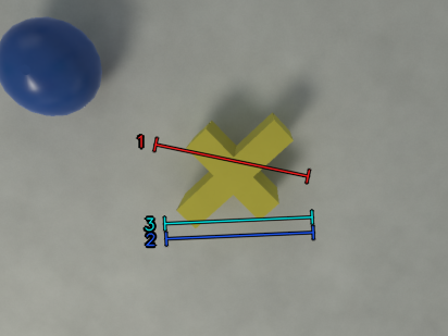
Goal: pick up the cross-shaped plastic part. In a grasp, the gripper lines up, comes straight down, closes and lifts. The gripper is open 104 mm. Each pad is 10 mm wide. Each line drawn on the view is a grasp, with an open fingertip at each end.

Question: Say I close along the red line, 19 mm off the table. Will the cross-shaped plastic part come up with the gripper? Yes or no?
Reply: Yes
